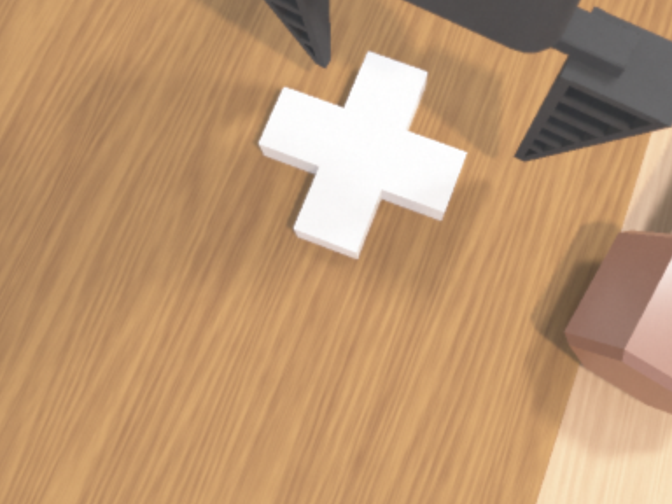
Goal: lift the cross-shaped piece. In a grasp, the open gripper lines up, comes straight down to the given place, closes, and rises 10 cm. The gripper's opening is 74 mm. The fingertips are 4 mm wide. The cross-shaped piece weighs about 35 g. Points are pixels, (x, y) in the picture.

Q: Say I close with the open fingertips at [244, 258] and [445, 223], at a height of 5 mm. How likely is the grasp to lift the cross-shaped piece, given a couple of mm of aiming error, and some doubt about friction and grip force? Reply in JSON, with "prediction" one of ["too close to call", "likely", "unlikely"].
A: {"prediction": "unlikely"}
